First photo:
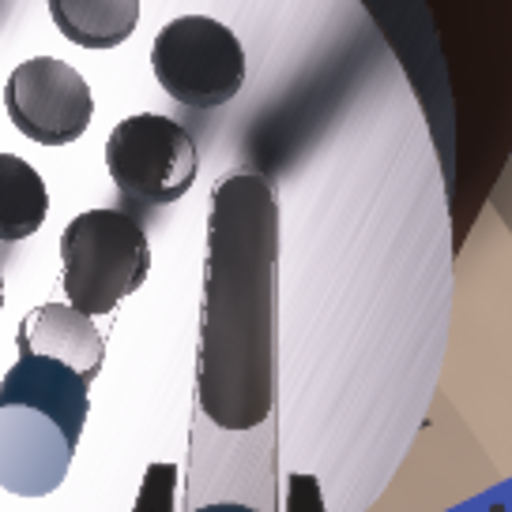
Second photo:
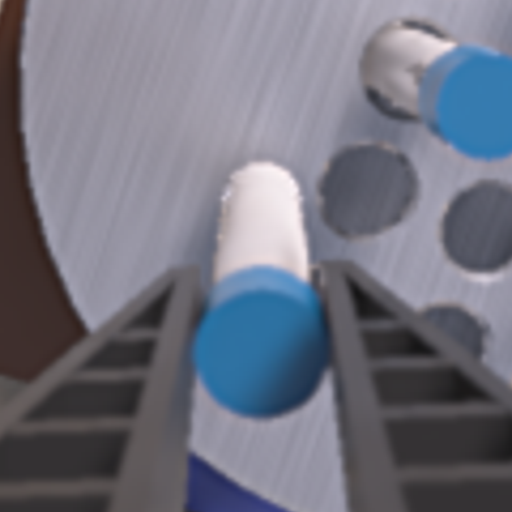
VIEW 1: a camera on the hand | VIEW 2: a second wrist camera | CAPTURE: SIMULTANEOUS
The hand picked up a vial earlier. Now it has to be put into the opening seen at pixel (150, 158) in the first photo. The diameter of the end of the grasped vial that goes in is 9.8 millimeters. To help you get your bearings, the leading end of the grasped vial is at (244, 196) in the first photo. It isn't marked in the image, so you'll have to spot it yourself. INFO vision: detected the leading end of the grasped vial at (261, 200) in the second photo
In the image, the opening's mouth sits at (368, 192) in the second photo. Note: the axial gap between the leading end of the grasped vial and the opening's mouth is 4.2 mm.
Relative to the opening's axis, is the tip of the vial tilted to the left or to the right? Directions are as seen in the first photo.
Left
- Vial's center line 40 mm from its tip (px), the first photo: (234, 418)
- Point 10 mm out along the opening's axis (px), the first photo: (134, 200)
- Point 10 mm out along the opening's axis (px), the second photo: (384, 207)
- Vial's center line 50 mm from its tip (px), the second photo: (261, 304)
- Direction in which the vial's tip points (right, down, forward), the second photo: [0.02, -0.12, 0.99]
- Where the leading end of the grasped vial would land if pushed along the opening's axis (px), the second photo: (257, 194)
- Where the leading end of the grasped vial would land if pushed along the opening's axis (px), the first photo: (249, 179)
